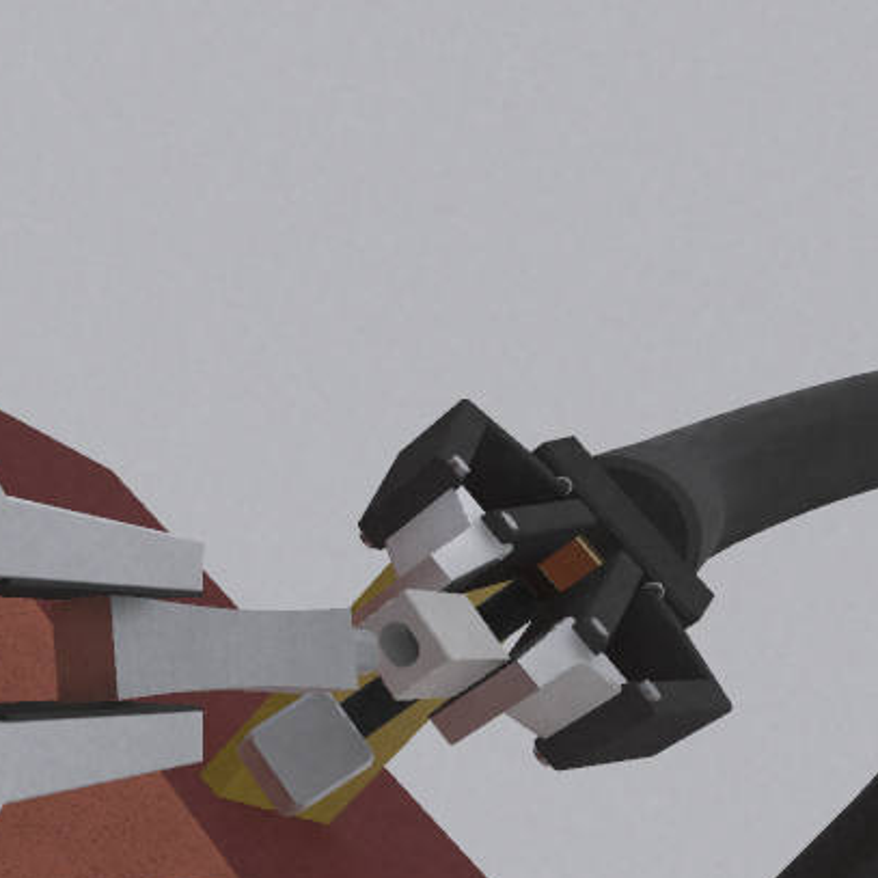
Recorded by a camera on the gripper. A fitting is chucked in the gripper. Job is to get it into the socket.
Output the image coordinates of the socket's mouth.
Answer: x=399, y=644
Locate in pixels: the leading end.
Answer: x=365, y=652
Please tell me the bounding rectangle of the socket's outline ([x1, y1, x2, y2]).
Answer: [378, 621, 419, 667]
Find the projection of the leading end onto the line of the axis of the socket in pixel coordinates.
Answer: x=367, y=644
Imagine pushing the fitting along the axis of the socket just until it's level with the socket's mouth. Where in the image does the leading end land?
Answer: x=397, y=652
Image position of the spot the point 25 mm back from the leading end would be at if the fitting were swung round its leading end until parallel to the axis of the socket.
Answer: x=280, y=651
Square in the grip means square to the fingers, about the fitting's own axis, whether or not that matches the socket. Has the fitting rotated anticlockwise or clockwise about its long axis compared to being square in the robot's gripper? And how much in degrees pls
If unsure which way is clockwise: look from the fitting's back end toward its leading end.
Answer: 6° anticlockwise
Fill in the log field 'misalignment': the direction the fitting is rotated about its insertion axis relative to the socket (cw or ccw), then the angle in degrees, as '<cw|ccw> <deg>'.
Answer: cw 29
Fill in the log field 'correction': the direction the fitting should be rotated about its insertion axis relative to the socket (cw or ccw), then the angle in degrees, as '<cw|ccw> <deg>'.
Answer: ccw 29
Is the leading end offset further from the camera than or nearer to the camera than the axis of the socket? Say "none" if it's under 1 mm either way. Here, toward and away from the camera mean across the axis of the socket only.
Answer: none
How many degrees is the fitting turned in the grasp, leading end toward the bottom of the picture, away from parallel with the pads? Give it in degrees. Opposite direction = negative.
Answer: 0
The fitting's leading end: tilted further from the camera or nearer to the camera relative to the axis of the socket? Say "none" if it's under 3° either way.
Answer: none
